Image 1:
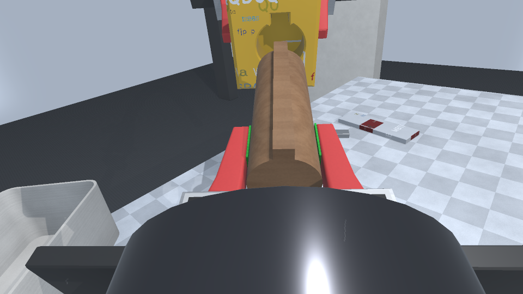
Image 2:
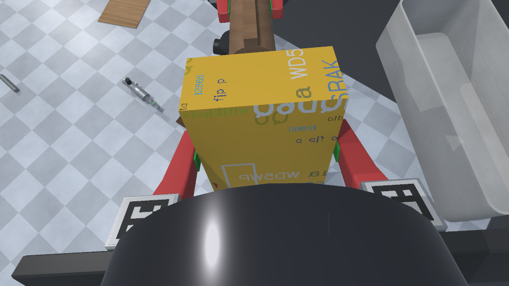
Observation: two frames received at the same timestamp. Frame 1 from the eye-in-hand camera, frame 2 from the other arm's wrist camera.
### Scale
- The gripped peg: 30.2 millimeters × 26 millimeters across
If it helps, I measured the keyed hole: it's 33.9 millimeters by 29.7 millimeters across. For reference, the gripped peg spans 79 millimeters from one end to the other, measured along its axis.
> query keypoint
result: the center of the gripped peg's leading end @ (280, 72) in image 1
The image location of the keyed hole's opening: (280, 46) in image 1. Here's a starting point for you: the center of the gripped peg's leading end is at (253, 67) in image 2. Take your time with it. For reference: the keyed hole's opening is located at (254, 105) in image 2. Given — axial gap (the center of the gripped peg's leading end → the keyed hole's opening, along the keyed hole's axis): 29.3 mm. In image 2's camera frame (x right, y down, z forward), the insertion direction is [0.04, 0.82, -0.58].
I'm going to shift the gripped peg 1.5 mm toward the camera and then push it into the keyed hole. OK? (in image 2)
Yes. It's already straight, so go ahead.
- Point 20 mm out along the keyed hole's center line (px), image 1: (280, 61)
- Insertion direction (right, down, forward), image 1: [0.04, -0.68, 0.73]
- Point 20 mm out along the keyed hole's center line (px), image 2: (253, 76)
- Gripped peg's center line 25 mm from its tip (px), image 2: (251, 38)
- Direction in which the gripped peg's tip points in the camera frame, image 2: [0.04, 0.82, -0.58]
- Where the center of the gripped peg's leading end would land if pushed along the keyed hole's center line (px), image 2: (255, 108)
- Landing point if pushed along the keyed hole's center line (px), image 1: (280, 48)
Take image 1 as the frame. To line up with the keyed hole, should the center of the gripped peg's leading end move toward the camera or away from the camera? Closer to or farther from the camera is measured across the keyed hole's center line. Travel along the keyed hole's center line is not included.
Toward
